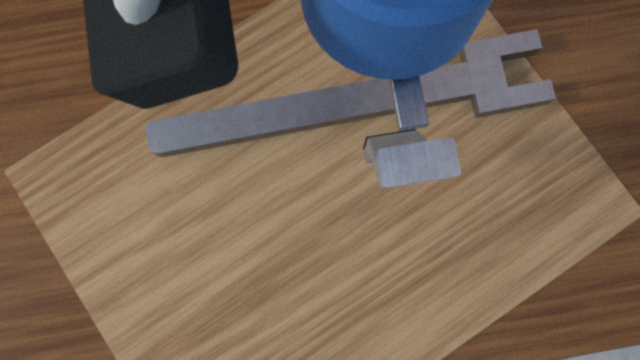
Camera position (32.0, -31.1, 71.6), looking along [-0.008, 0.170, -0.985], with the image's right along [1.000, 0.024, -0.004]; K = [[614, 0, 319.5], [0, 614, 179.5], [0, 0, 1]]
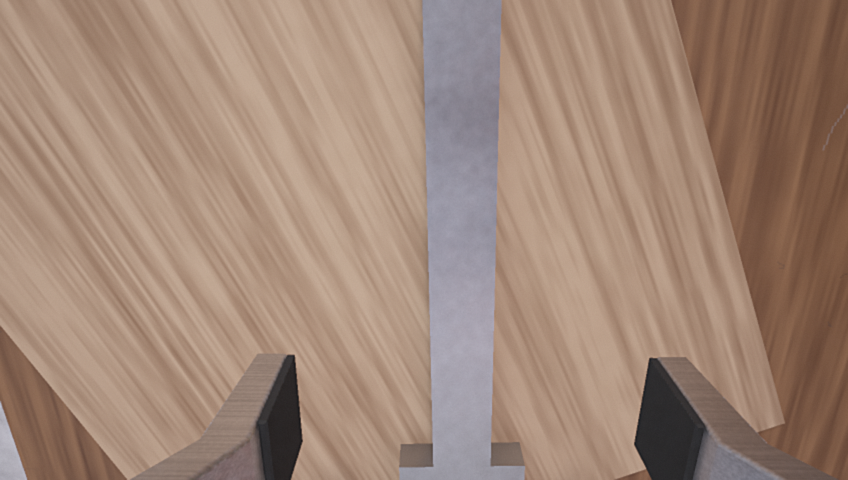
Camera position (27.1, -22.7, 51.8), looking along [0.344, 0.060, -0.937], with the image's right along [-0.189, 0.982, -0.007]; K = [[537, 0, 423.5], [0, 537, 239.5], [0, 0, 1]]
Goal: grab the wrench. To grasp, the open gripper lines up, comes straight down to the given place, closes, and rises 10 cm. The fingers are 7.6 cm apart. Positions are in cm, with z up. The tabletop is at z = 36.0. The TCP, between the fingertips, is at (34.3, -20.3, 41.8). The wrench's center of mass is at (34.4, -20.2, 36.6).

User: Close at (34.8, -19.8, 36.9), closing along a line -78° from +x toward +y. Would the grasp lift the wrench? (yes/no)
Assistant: yes
